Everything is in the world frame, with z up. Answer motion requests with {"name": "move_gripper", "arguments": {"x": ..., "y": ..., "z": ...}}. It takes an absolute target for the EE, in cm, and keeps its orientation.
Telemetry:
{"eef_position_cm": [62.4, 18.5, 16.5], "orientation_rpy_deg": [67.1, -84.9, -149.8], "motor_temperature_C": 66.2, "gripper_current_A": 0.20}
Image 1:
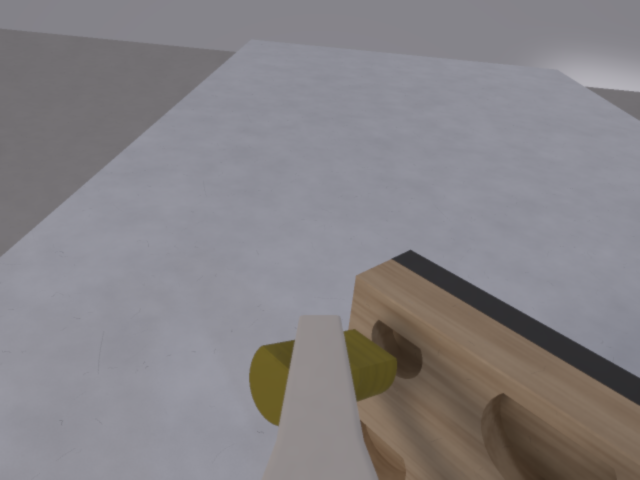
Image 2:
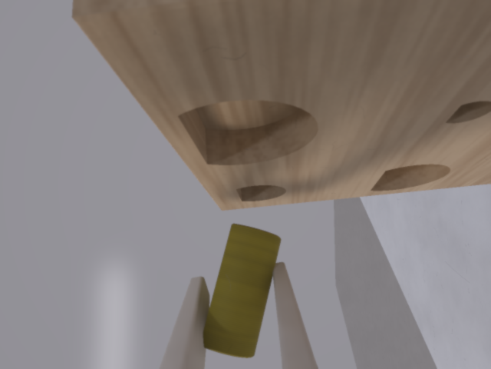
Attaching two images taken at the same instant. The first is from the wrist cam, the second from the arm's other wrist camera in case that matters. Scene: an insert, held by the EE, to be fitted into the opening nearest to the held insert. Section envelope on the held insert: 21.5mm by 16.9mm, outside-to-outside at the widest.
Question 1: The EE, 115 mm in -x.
{"name": "move_gripper", "arguments": {"x": 50.9, "y": 18.5, "z": 16.5}}
